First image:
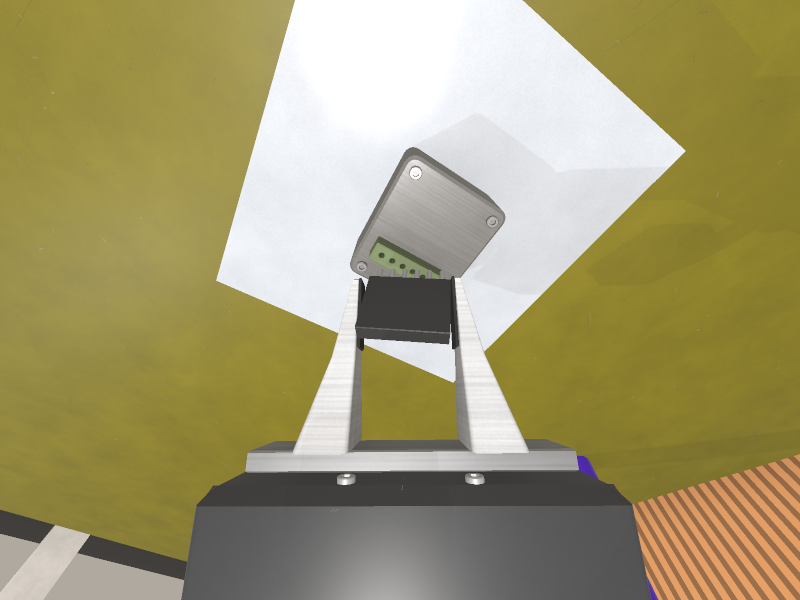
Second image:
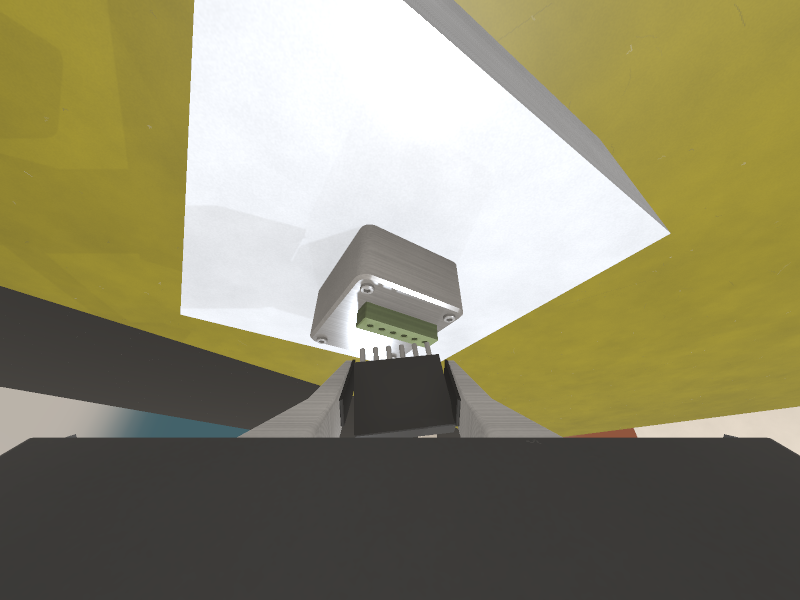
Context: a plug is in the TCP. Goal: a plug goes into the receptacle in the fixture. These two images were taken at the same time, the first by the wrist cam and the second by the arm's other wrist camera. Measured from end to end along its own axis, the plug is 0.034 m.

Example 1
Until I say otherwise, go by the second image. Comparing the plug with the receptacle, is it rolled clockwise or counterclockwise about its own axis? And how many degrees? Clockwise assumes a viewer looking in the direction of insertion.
32° counterclockwise
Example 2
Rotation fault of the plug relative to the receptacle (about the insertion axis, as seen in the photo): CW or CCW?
CCW
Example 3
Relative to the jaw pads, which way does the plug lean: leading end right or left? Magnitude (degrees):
6° left
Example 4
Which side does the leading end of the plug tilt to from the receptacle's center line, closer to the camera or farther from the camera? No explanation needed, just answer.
Farther
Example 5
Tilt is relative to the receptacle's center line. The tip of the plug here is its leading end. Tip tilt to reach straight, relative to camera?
11° toward the camera.
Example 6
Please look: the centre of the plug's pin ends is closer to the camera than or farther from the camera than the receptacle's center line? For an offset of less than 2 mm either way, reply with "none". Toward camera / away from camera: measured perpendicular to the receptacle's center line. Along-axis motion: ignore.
none
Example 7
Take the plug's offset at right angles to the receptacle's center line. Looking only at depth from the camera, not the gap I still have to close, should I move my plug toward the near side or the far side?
Toward the near side.
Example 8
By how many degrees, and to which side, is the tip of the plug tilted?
6° to the left
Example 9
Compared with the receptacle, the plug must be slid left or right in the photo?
Right
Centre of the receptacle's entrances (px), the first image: [407, 269]
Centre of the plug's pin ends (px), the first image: [411, 271]
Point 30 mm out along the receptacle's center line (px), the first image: [408, 309]
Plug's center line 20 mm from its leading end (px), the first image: [406, 305]
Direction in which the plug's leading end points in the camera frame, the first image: [0.12, -0.70, 0.71]
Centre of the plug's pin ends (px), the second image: [394, 346]
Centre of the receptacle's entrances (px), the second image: [398, 334]
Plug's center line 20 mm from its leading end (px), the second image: [400, 392]
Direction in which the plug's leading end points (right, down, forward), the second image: [-0.11, -0.69, 0.72]
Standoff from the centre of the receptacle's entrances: 0.44 cm
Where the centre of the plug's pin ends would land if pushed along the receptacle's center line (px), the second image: [395, 336]
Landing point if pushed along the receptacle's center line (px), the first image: [411, 266]
